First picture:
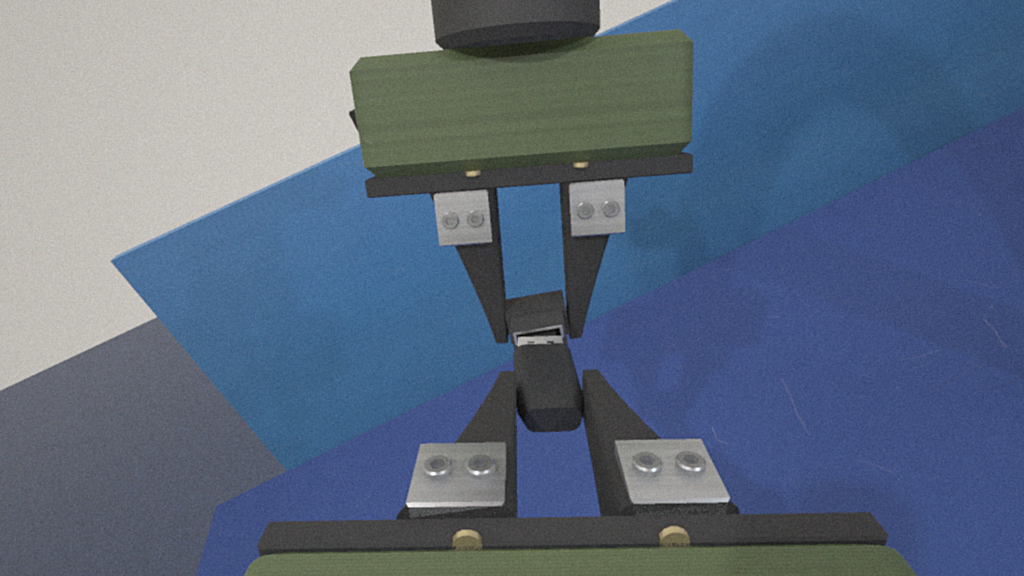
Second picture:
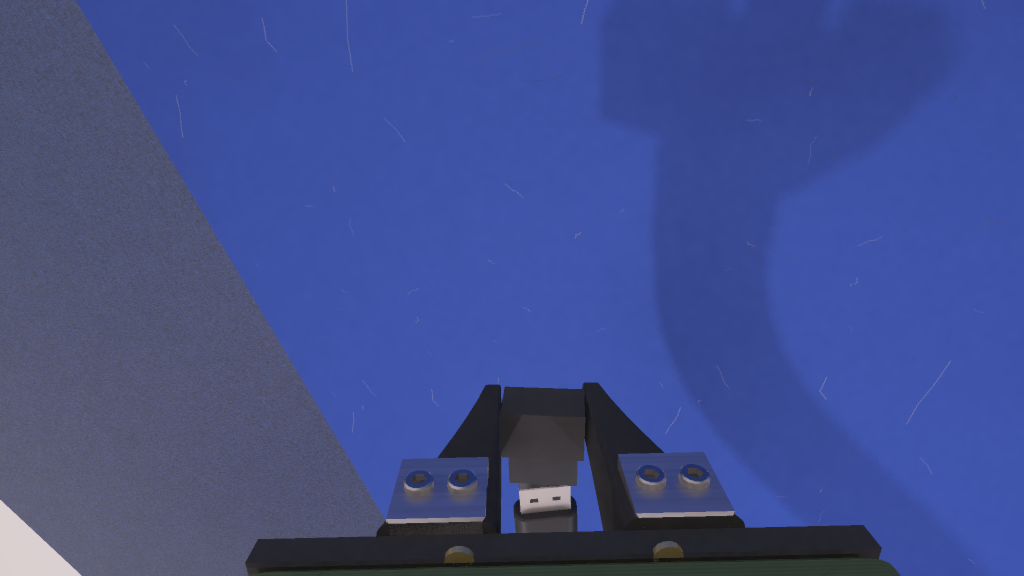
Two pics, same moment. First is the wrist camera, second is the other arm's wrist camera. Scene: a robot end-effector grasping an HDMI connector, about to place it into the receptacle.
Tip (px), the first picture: [539, 342]
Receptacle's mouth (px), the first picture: [539, 337]
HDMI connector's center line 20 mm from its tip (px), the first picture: [545, 373]
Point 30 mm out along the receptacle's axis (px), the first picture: [543, 386]
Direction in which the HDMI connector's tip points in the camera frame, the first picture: [-0.03, -0.37, 0.93]
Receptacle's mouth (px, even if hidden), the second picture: [543, 472]
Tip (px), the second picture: [543, 481]
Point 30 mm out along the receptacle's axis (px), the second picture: [544, 549]
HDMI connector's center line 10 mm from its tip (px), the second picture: [545, 508]
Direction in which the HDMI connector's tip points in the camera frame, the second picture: [-0.07, -0.90, -0.43]
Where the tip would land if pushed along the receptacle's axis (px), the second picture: [543, 472]
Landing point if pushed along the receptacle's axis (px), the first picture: [539, 337]
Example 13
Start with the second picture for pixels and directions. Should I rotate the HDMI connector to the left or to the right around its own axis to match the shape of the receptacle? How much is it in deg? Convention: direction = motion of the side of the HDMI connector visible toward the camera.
9° left
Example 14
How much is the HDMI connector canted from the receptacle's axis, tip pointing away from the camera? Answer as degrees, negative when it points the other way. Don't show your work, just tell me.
0
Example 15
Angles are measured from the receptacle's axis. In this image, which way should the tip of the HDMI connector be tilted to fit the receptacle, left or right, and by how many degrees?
Right, 2 degrees
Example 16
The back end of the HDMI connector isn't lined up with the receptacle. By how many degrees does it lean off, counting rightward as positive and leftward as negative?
+2°
